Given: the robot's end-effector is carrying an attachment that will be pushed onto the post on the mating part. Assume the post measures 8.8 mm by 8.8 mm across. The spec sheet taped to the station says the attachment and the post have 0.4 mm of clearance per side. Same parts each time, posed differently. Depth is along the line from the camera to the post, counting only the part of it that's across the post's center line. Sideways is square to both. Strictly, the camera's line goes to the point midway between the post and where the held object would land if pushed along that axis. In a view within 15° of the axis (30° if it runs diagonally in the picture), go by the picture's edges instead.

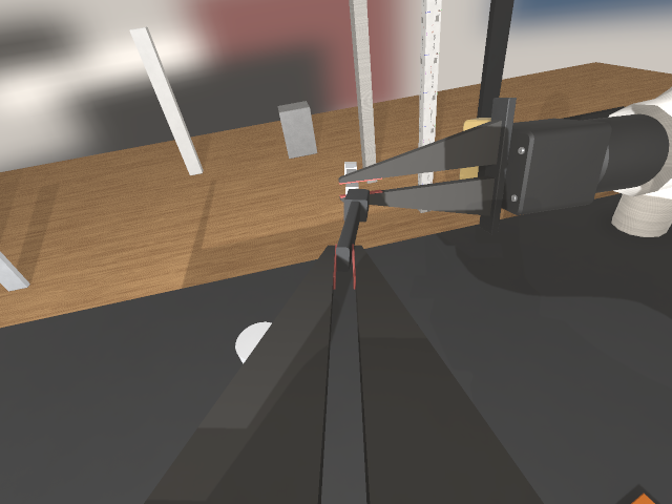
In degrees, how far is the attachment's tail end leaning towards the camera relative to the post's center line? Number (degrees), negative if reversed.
-2
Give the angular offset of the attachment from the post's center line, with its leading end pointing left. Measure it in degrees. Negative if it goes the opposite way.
-7
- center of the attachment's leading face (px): [358, 199]
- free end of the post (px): [352, 192]

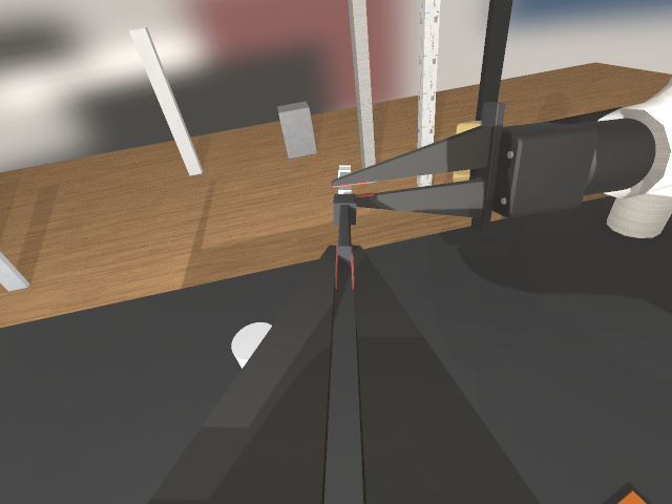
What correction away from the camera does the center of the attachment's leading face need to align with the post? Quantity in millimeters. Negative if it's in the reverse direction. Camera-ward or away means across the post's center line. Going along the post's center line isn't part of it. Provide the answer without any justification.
0.0
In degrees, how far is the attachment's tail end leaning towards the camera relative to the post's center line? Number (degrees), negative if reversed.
0
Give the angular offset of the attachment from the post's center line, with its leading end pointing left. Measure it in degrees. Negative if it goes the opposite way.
0
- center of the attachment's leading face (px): [344, 203]
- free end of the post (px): [344, 196]

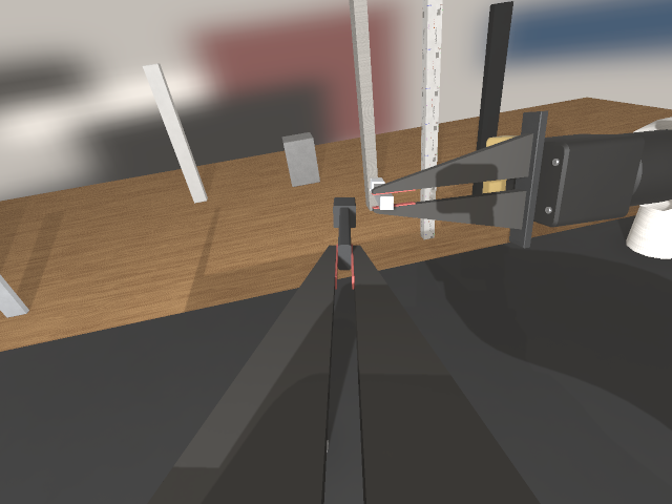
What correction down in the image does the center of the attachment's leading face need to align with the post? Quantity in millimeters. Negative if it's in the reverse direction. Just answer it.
-0.7
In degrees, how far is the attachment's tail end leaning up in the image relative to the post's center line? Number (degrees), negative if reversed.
-3
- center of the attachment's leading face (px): [344, 207]
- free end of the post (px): [386, 203]

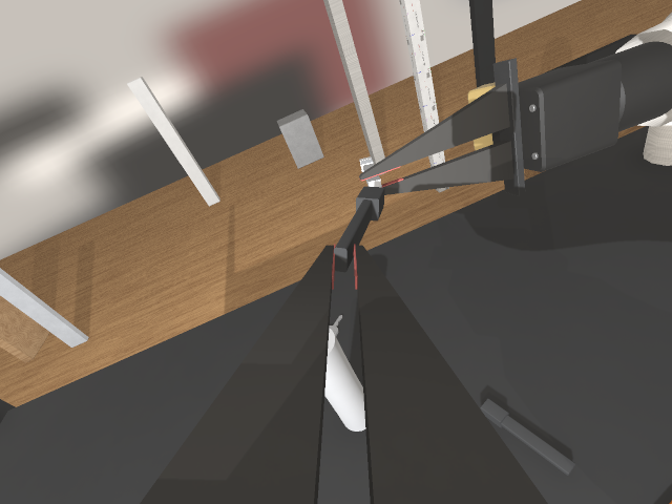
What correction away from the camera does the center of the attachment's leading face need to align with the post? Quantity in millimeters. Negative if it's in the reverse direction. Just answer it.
1.9
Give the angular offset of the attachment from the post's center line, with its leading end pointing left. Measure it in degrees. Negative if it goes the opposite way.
-16
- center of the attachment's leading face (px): [373, 197]
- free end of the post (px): [375, 186]

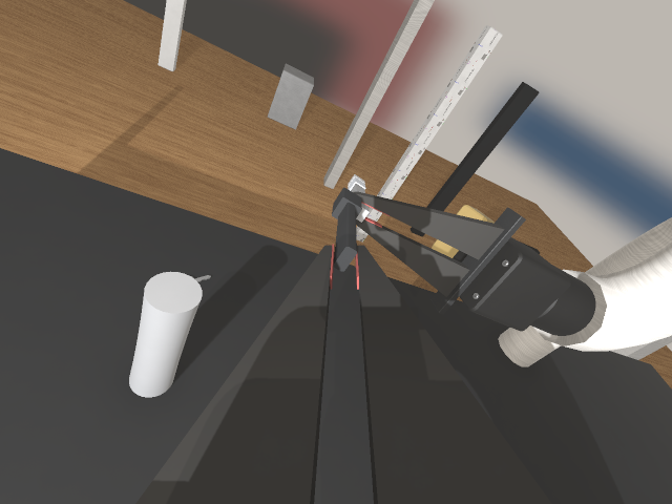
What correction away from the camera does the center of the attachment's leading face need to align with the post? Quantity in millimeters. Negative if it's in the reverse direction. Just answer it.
9.9
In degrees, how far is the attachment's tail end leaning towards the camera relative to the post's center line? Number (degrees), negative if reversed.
-1
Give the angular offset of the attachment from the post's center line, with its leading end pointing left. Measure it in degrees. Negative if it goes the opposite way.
-1
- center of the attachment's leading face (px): [347, 200]
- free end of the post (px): [360, 213]

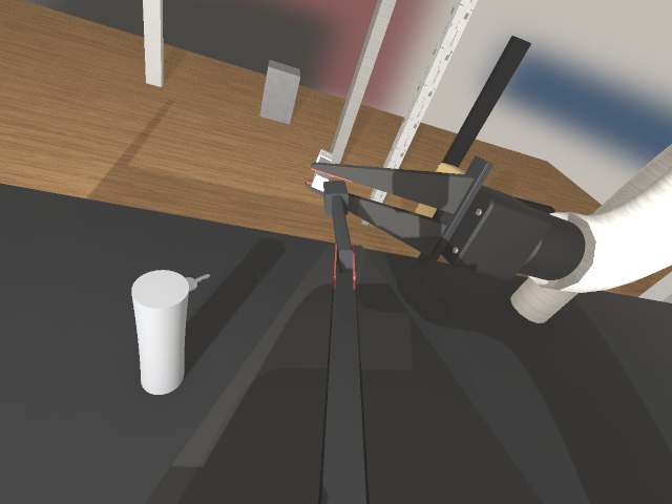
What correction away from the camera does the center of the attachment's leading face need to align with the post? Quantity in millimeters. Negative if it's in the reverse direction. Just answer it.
-1.0
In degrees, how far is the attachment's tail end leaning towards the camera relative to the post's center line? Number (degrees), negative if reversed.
-5
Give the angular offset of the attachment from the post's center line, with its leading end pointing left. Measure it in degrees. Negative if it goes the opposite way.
4
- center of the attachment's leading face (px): [334, 190]
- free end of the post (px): [320, 183]

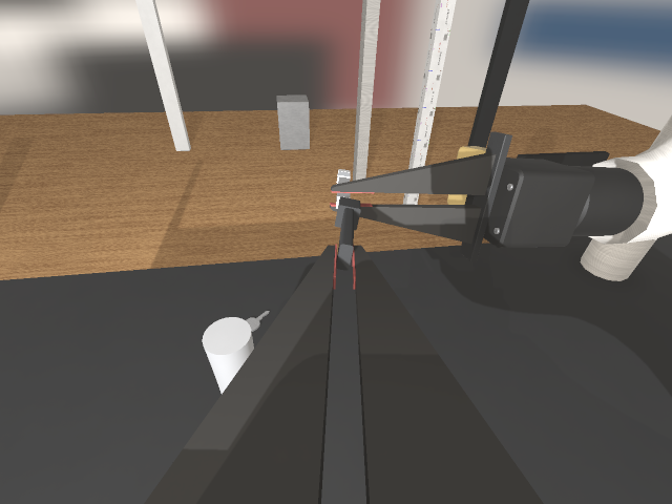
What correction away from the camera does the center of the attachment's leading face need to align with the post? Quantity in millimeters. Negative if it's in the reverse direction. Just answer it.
0.0
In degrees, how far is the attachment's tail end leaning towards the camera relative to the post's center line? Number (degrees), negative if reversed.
3
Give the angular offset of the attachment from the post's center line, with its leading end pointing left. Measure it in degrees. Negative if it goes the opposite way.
-2
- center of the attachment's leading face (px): [348, 208]
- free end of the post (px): [342, 203]

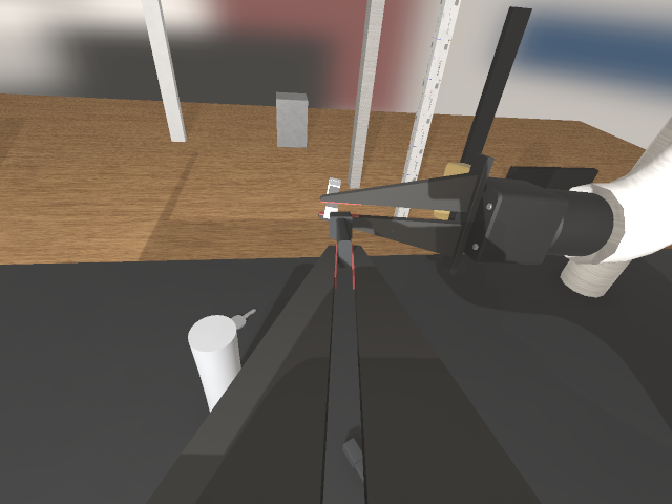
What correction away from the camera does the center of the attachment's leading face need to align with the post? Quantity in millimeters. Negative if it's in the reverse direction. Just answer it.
1.3
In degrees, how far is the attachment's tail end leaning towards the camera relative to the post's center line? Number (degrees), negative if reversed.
10
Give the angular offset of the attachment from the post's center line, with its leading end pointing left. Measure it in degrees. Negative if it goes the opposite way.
1
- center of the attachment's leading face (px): [340, 221]
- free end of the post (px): [330, 213]
